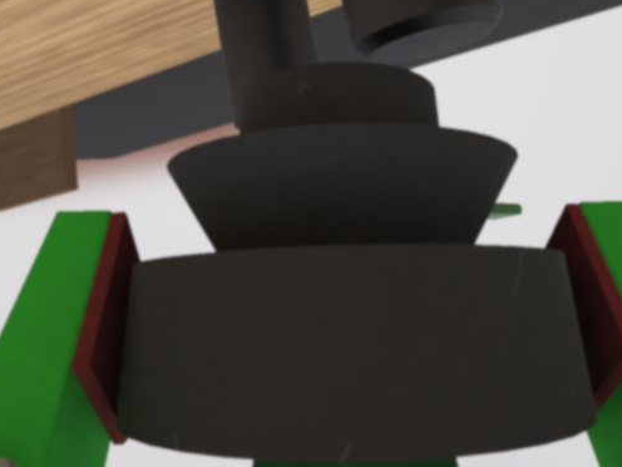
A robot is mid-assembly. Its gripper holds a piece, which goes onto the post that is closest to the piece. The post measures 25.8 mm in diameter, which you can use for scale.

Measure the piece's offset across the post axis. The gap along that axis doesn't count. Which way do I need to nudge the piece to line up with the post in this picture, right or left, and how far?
Right, 16.9 mm
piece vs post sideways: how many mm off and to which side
16.9 mm, left
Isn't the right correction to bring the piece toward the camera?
No
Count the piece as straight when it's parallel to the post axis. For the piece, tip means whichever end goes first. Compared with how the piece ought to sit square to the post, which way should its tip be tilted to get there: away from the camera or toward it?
Toward it
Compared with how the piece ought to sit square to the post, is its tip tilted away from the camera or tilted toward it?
Away from the camera
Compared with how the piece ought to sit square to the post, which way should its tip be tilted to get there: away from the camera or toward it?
Toward it
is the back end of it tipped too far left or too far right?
left
